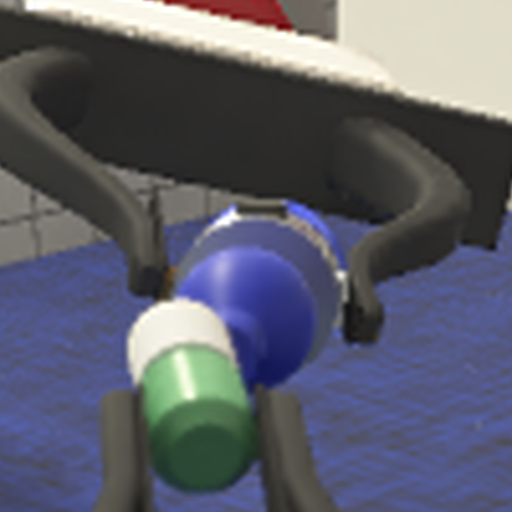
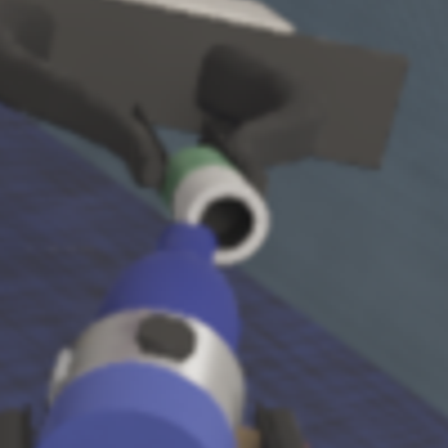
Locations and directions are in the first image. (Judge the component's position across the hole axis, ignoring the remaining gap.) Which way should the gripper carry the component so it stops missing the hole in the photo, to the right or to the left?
It should carry it to the left.

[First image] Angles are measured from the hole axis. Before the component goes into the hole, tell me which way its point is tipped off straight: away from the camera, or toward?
Toward

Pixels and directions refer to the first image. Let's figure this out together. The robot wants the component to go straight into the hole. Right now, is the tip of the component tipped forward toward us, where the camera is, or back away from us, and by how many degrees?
Forward toward us, 18 degrees.

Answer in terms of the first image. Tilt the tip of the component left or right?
Right

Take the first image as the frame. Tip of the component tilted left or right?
Left

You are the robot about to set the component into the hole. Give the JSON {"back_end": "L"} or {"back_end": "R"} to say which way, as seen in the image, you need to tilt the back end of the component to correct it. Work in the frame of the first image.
{"back_end": "L"}

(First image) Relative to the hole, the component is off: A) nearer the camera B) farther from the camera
B

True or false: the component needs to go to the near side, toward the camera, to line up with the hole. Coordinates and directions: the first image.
True
